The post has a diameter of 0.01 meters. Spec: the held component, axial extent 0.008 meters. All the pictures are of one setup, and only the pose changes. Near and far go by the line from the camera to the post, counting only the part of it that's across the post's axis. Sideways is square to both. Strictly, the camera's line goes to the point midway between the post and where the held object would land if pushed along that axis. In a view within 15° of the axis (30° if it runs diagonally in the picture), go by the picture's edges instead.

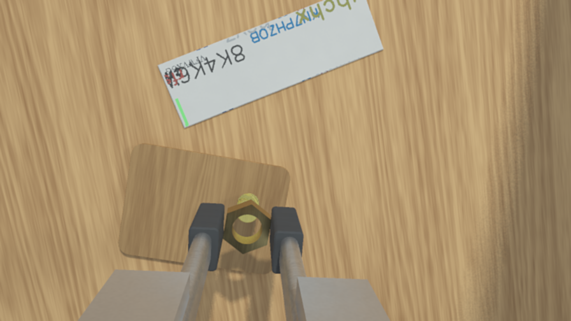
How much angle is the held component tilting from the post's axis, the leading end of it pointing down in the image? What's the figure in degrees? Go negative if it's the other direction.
-1
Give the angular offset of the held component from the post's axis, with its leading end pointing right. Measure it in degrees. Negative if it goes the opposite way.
-2
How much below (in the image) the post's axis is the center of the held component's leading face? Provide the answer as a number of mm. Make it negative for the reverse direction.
0

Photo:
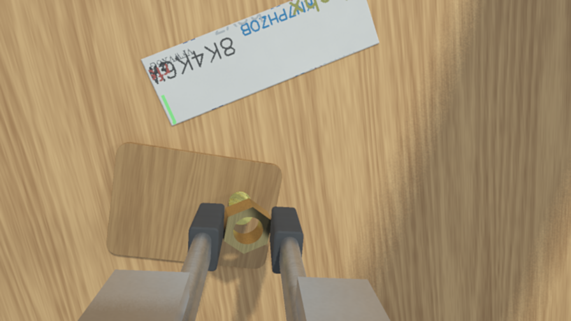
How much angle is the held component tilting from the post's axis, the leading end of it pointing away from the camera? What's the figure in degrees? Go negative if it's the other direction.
-4
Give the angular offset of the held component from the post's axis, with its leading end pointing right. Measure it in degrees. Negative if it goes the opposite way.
-5
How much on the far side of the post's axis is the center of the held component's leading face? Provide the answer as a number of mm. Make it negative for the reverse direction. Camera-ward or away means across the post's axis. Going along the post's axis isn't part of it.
-4

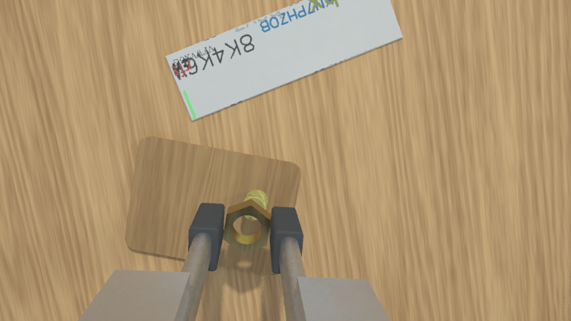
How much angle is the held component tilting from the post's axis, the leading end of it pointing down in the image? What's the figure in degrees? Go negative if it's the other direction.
-4
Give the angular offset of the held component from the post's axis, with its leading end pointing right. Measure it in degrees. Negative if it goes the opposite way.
-5
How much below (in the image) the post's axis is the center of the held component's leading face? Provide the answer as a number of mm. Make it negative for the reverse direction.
3

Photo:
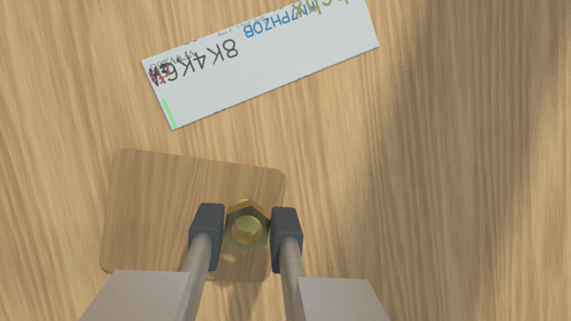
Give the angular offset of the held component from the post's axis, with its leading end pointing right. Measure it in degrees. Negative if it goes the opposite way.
9
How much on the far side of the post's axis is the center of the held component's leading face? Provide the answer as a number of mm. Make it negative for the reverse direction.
-2

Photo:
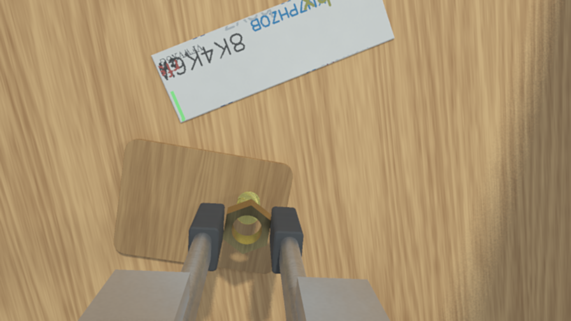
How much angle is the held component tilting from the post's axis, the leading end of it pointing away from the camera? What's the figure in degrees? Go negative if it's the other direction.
0
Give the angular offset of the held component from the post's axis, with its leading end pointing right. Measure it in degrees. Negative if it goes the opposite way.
0
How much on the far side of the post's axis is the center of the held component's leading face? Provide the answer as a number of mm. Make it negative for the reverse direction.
0

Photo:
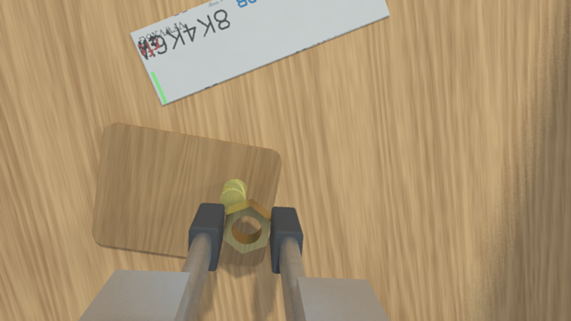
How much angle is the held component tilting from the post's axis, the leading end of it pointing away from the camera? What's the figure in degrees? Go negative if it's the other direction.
-3
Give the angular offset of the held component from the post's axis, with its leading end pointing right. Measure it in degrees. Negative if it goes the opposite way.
2
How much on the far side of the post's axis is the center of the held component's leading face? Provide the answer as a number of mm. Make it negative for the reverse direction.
7

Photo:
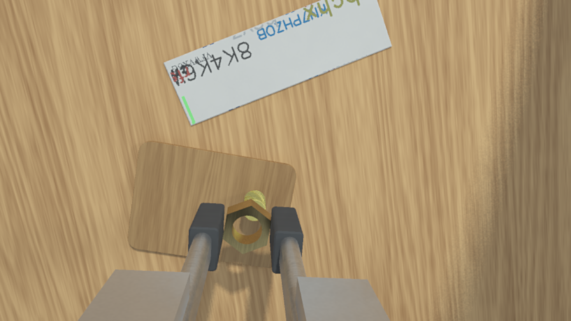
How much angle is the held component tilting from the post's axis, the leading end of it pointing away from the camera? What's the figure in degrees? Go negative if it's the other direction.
-1
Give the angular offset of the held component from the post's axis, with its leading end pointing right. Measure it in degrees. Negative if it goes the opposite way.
-1
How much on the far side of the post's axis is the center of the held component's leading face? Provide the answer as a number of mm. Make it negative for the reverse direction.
-2

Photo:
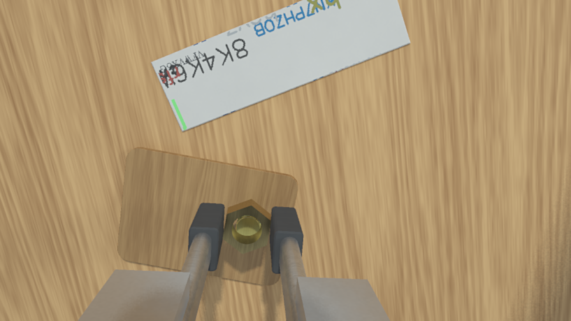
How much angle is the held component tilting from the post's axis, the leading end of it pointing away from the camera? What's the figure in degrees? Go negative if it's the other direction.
5
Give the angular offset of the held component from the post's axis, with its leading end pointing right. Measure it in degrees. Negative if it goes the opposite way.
-4
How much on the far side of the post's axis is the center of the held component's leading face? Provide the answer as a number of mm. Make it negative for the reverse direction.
-4
